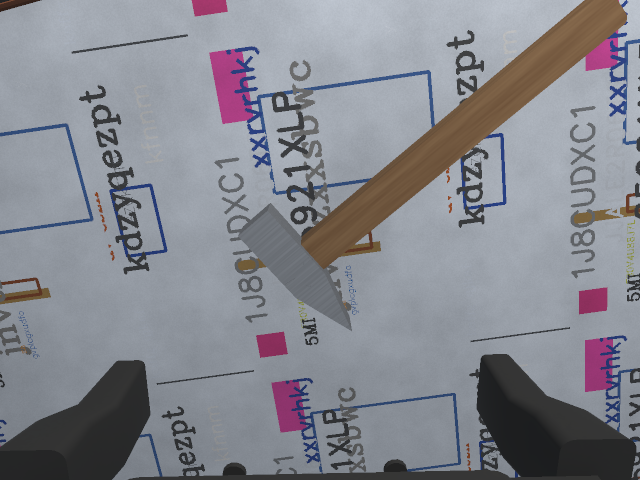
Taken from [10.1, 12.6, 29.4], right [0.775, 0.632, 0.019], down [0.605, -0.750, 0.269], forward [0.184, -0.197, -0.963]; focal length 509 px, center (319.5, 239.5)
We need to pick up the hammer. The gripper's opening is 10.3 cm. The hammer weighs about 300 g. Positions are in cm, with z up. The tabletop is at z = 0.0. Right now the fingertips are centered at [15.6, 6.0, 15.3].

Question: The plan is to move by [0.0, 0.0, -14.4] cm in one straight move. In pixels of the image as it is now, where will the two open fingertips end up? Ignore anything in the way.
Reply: [223, 253] and [400, 250]

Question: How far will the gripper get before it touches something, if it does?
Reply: All the way
